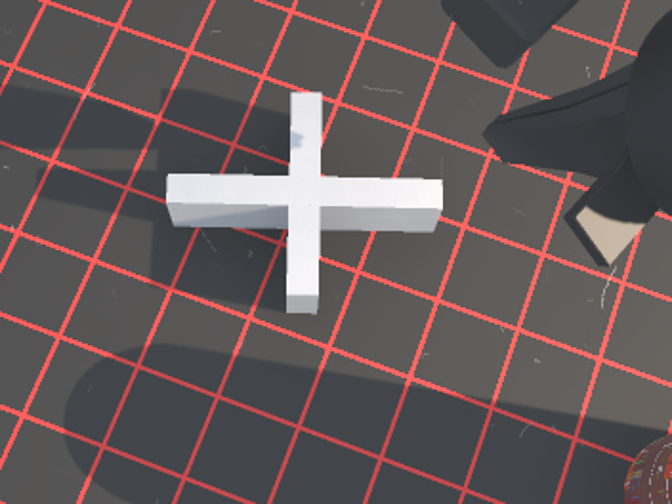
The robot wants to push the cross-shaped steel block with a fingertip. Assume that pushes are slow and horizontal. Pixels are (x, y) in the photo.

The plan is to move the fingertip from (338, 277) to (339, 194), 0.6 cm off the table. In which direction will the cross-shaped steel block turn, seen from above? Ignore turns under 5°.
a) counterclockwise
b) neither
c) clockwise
a
